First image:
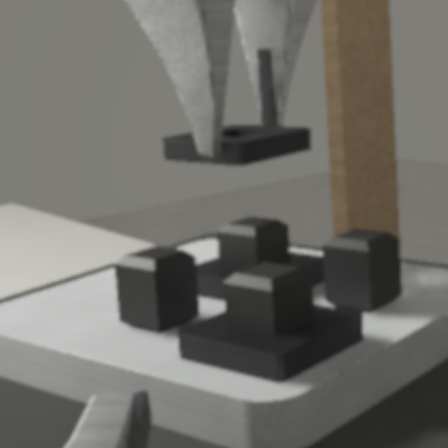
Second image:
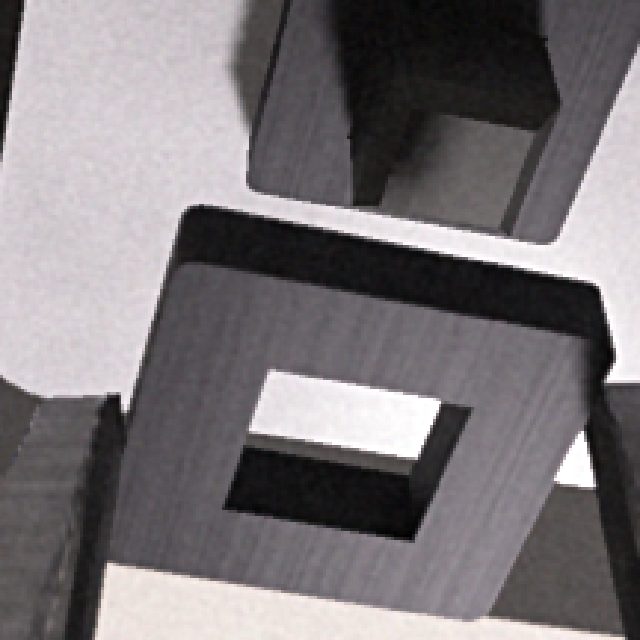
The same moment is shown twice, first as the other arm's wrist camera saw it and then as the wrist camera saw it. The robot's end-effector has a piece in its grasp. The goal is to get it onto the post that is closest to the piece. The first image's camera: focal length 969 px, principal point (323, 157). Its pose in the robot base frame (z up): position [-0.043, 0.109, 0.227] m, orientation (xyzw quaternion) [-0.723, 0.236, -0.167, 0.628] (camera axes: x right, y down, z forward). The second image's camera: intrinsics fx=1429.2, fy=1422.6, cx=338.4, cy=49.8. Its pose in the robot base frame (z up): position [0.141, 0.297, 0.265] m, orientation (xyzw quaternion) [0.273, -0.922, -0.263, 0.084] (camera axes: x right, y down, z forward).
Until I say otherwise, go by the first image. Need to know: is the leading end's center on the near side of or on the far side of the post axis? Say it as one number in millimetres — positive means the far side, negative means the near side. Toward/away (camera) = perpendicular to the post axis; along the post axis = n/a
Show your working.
The first image: leading end at (238, 154), post at (252, 221)
The second image: leading end at (343, 393), post at (456, 170)
Let g be the gap along the axis, d the offset away from the first image's camera, and s the offset to the right in the first image
s ≈ -2.7 mm
In the first image it looks 20.5 mm out along the axis: 0.98 g + 0.22 d = 20.5
In the second image it looks -11.3 mm across the axis (right is positive): -0.94 d - 0.34 s = -11.3
Solving: g = 18.0 mm, d = 13.0 mm
Final answer: 13.0
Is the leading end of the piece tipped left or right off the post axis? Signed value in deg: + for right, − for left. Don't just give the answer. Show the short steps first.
Leading end at (238, 154)
10 mm back along its center line: (236, 122)
If it were straight, that would be at (236, 122)
The difference has a component of 0.0 px right
At about 3.33 px/mm, that's 0.0 / 3.33 = 0.0 mm
Its rear end leans asin(0.0 / 10) = 0° that way
Final answer: 0
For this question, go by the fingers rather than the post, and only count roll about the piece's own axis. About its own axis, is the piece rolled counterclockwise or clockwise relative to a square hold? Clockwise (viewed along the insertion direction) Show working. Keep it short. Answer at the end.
Across its leading end, its midline runs from (200, 152) to (279, 157)
Square in the fingers, that would run from (191, 154) to (287, 155)
So it's rolled about 17° clockwise
Final answer: clockwise
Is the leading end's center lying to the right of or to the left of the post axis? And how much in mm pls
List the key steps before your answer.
Leading end at (238, 154), post at (252, 221)
Gap along the axis ≈ 18.1 mm
Pushed straight on, it lands at (242, 213)
Its miss has a component of 8.9 px left
Scale that way ≈ 3.35 px/mm
Offset = 8.9 / 3.35 = 2.7 mm
Final answer: left, 2.7 mm
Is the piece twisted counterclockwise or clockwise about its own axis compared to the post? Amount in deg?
clockwise, 1°
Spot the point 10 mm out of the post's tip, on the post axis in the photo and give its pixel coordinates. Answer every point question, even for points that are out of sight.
(249, 188)
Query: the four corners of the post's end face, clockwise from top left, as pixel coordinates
(225, 223), (250, 216), (278, 219), (253, 227)
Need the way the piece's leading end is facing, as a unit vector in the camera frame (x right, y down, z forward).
[0.05, 0.99, 0.16]
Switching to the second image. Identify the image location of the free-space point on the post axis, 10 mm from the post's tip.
(466, 244)
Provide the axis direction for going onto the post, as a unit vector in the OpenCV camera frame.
[-0.01, -0.53, 0.85]
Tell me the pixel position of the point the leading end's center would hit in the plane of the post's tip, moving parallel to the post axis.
(340, 246)
